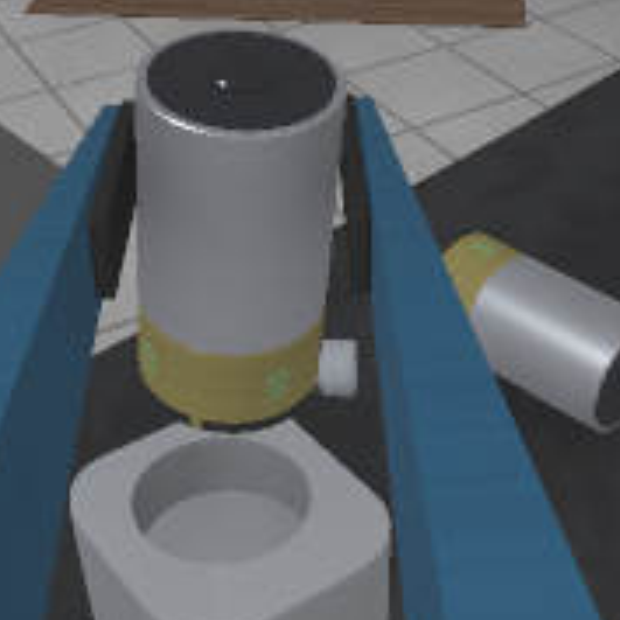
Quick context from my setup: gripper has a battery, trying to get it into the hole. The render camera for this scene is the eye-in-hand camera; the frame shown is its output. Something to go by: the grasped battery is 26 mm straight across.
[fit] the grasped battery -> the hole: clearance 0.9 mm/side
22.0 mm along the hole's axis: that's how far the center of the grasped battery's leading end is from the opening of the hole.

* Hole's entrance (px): [220, 498]
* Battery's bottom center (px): [228, 370]
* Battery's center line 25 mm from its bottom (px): [234, 237]
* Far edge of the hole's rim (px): [215, 438]
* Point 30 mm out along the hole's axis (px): [206, 349]
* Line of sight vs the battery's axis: 46°
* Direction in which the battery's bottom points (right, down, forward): [-0.07, 0.88, 0.47]

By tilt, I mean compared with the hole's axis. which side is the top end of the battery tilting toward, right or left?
right

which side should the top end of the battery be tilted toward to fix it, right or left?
left

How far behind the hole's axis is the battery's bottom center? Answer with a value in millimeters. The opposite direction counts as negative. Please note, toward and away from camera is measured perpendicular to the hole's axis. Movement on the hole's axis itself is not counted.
4.6

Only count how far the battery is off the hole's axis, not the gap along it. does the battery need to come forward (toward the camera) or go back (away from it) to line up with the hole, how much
forward, 4.6 mm

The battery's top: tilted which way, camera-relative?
Toward the camera.

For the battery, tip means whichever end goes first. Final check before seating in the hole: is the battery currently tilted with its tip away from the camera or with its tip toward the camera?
It is tilted with its tip 5° away from the camera.
